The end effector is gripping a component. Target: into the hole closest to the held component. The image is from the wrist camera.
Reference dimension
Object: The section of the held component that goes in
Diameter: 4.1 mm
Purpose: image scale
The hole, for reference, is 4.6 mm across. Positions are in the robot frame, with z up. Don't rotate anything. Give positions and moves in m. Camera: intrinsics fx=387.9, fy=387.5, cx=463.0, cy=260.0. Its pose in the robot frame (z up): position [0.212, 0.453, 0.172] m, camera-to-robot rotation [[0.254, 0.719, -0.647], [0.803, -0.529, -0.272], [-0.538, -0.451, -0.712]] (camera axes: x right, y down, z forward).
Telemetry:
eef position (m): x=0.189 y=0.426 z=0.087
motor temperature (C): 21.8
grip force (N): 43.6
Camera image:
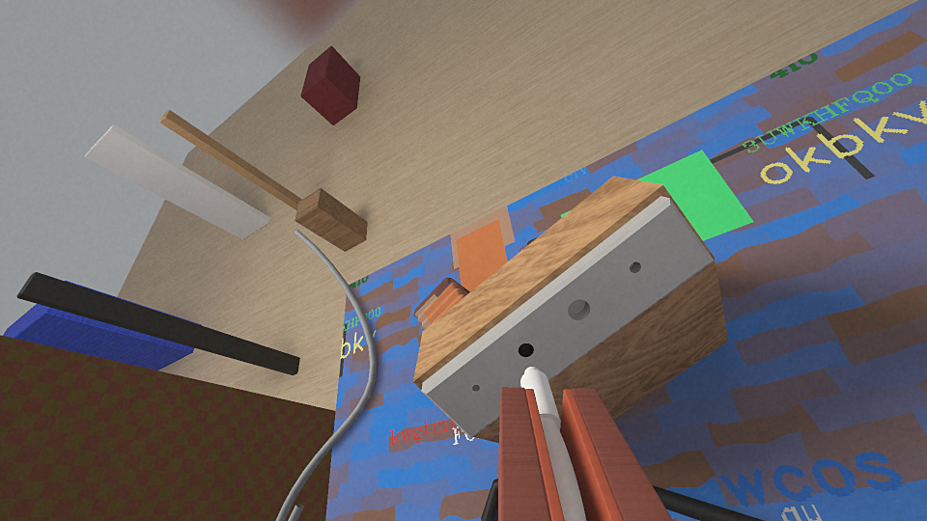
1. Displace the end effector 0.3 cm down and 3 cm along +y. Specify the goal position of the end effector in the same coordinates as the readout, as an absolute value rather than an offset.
x=0.189 y=0.456 z=0.084

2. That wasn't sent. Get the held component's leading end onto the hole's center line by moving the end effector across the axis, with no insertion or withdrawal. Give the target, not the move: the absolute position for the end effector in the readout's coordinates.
x=0.188 y=0.427 z=0.088

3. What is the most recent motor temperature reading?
21.8 C
